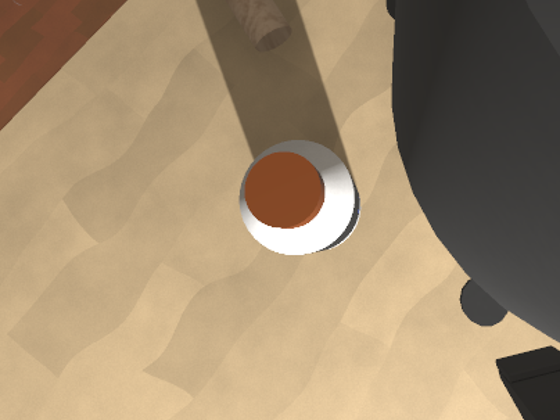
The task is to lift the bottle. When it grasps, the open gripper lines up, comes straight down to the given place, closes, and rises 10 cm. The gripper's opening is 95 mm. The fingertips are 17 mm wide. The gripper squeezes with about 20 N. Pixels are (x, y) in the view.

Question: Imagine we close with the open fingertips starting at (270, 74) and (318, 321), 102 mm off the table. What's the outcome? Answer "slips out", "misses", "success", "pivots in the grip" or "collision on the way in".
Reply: success
